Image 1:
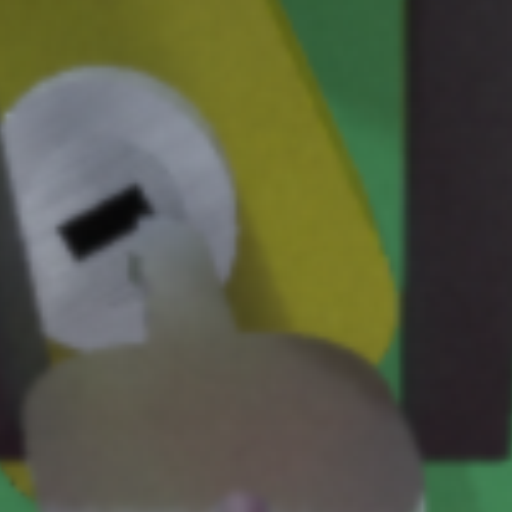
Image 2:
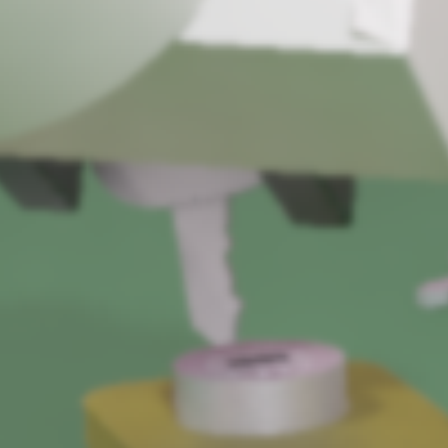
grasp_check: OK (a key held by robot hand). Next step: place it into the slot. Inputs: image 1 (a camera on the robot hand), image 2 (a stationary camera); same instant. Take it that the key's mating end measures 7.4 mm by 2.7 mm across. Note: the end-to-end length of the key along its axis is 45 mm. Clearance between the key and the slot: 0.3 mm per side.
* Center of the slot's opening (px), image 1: [106, 223]
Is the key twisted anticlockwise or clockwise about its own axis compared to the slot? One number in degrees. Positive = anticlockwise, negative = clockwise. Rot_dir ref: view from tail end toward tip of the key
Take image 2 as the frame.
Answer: -26
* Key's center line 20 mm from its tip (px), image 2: [200, 189]
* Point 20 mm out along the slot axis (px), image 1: [88, 284]
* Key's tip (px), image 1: [154, 233]
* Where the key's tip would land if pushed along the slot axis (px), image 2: [228, 360]
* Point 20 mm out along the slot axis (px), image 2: [249, 206]
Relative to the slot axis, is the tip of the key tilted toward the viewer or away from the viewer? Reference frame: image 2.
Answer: Toward
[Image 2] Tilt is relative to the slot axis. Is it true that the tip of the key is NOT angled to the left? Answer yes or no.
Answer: yes
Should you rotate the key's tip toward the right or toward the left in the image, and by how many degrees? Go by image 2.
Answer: Toward the left, 6°
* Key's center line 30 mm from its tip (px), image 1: [218, 449]
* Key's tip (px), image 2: [227, 344]
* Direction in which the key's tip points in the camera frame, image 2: [0.17, 0.98, -0.04]
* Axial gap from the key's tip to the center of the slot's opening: 2 mm
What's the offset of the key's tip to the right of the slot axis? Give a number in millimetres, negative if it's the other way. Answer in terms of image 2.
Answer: -4
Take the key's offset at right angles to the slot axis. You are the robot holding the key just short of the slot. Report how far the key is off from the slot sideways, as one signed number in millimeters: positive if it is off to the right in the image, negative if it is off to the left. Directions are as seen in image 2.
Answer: -4 mm
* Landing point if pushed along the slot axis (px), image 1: [155, 227]
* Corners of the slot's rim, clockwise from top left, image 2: [224, 361], [285, 354], [292, 359], [231, 367]
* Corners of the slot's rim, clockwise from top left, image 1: [54, 227], [138, 181], [158, 219], [75, 263]
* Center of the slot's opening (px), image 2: [258, 360]
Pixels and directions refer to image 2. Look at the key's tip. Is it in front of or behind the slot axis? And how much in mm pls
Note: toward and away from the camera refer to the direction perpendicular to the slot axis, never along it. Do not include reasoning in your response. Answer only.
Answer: Behind, 1 mm
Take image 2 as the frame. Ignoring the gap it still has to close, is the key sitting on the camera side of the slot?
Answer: No
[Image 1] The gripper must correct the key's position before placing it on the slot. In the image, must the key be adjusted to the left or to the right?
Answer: To the left
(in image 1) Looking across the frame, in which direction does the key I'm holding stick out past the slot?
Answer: To the right.
